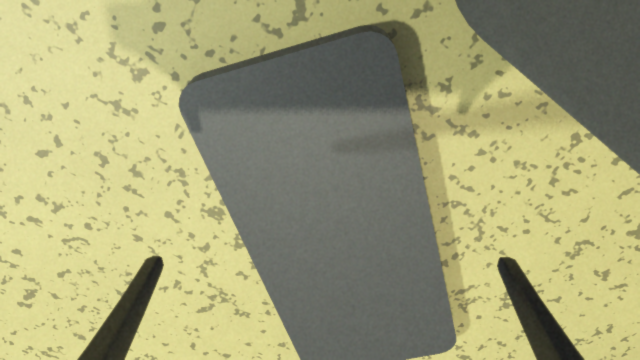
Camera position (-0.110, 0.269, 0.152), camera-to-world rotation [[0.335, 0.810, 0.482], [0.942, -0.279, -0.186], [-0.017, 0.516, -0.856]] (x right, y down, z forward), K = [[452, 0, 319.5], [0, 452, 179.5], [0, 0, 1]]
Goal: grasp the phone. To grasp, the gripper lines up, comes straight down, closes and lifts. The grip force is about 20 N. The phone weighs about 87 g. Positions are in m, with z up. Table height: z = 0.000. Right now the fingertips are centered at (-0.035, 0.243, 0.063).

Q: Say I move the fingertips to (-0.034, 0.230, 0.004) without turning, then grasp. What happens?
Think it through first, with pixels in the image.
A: Open fingertips: (182, 168) and (412, 168)
Their height above the table: 0.004 m
Way in: a finger hits the phone at (421, 170).
Answer: A finger hits the phone on the way in.

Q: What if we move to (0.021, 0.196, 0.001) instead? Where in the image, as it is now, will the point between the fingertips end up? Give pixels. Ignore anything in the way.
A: (271, 284)

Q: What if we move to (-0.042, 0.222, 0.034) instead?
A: (257, 201)

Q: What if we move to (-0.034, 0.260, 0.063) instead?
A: (391, 249)

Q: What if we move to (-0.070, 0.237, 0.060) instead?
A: (255, 149)
